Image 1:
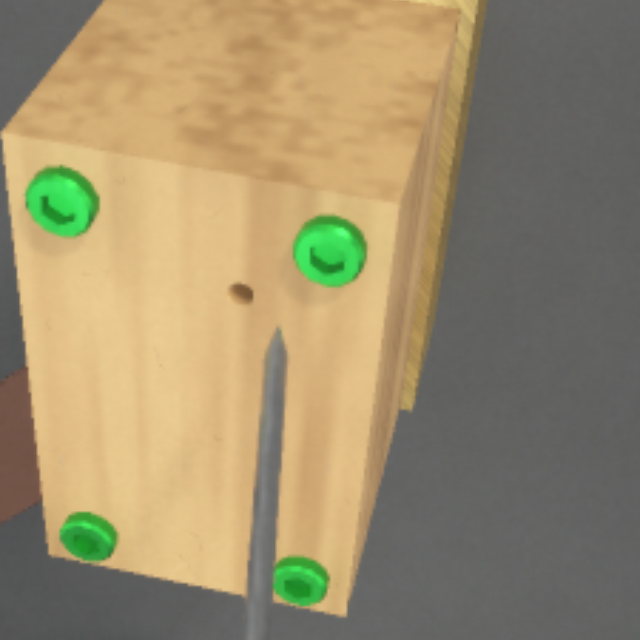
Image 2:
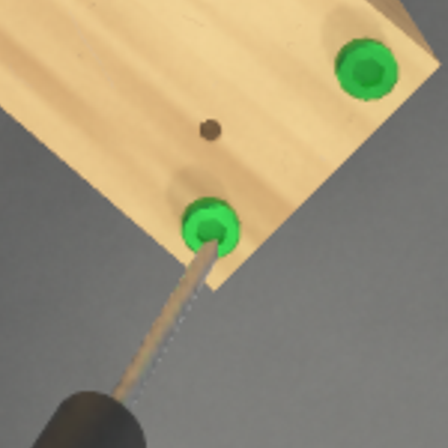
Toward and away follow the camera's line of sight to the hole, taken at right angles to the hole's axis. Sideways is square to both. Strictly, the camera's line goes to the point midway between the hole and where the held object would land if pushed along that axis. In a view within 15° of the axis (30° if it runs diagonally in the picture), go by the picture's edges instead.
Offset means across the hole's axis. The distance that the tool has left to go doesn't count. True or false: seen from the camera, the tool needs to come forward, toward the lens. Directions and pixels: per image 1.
False
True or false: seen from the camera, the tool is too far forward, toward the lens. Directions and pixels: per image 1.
True
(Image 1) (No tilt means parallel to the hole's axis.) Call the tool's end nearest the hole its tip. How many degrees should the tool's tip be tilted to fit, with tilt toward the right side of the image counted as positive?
13.7°
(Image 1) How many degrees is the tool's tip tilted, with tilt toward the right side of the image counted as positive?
-13.7°
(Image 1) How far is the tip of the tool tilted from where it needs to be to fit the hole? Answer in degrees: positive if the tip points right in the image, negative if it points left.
-13.7°
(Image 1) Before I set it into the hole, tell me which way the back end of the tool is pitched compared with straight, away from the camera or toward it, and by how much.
Away from the camera by 10.3°
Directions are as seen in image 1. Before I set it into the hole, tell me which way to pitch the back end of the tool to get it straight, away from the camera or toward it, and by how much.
Toward the camera by 10.3°
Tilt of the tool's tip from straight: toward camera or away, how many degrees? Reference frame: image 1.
Toward, 10.3°
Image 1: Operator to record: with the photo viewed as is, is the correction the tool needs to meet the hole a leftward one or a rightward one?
Leftward
